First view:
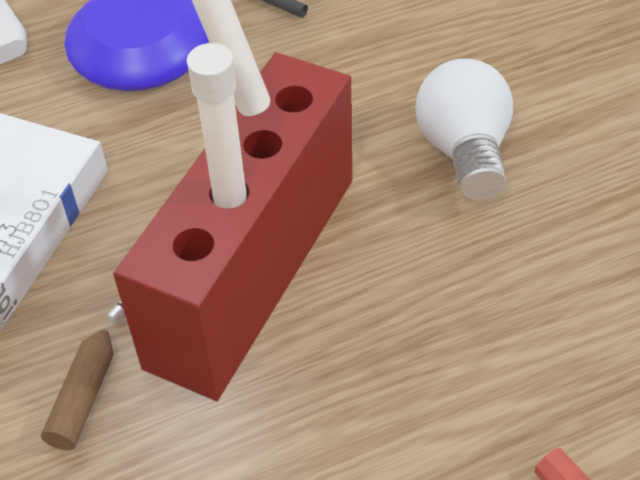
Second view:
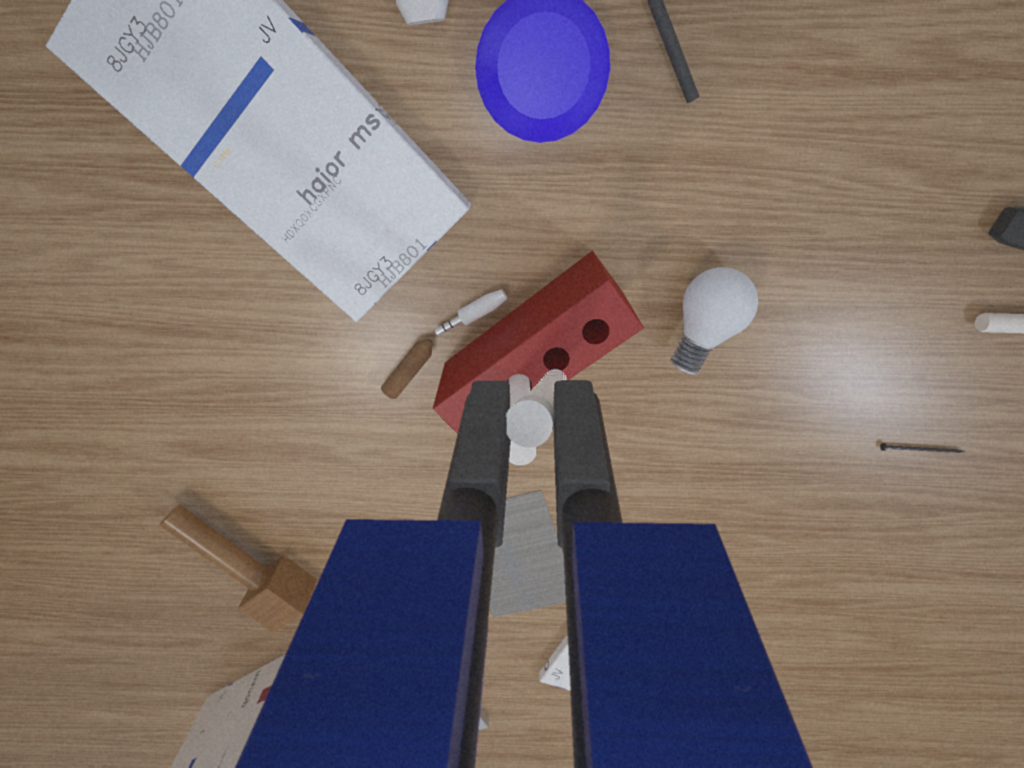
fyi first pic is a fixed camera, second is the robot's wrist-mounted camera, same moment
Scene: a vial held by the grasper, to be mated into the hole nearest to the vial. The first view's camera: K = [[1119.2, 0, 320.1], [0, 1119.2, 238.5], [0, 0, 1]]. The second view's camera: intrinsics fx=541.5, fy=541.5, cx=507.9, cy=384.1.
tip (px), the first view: (255,107)
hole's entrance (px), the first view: (262,144)
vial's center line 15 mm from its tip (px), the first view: (234,55)
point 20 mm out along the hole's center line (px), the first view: (257,88)
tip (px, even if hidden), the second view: (555,380)
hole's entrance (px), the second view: (556,359)
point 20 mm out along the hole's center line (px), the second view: (560,383)
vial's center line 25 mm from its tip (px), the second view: (549,389)
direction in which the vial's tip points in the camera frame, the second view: [0.15, -0.12, 0.98]
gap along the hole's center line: 15.4 mm
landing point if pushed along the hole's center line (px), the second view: (552,362)
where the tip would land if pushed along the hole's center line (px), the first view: (259,149)

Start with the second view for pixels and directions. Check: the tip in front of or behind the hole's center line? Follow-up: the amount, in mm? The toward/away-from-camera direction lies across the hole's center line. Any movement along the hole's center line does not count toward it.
1.0 mm behind

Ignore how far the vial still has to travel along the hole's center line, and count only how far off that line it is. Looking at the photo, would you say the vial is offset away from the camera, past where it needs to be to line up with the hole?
Yes

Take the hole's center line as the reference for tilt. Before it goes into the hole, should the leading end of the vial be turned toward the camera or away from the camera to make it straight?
toward

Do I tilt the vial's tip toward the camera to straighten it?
Yes.

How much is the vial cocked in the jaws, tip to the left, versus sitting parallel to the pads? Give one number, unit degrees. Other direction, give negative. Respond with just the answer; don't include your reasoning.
-6

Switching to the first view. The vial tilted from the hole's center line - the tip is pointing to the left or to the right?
right
